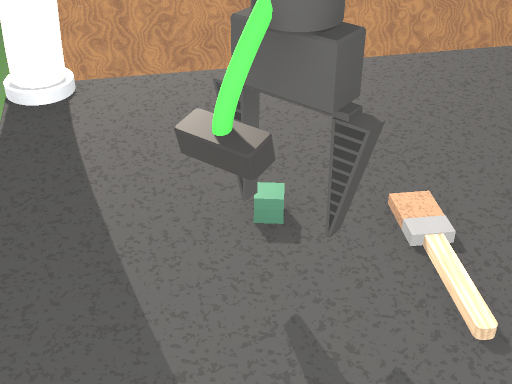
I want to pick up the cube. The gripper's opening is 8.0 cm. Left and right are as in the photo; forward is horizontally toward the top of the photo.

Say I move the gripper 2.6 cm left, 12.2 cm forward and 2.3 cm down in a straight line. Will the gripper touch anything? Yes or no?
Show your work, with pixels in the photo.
Path of the gripper's tip: [289, 213] to [257, 161]
Height above the table: 6.7 cm to 4.4 cm
Nothing is in the way.
Answer: No
